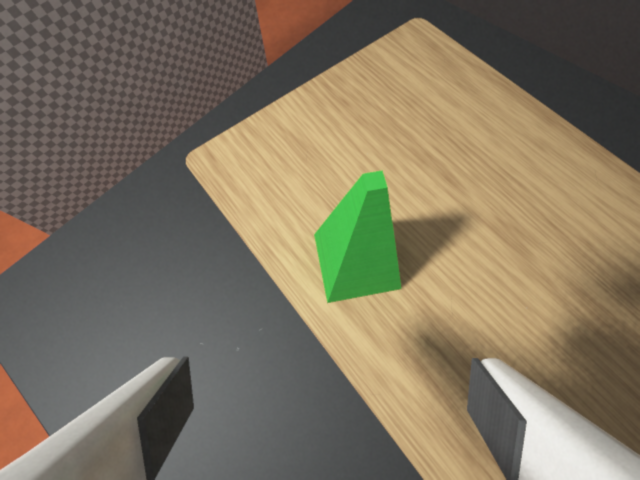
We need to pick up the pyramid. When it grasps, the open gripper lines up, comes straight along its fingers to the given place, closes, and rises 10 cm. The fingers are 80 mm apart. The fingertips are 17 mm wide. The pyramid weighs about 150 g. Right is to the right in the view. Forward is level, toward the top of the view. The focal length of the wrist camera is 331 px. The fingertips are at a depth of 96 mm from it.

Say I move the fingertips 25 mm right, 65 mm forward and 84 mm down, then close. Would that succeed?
No
